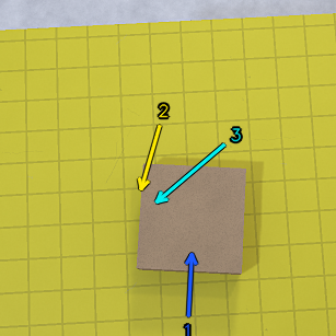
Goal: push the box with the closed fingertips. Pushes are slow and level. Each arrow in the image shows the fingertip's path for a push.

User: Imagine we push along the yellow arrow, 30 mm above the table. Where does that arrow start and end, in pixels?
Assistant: From [159, 126] to [141, 188]

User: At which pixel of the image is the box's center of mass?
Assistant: [192, 219]

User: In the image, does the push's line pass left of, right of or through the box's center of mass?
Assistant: Left of it

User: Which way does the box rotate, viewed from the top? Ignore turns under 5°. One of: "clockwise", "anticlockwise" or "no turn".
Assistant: anticlockwise
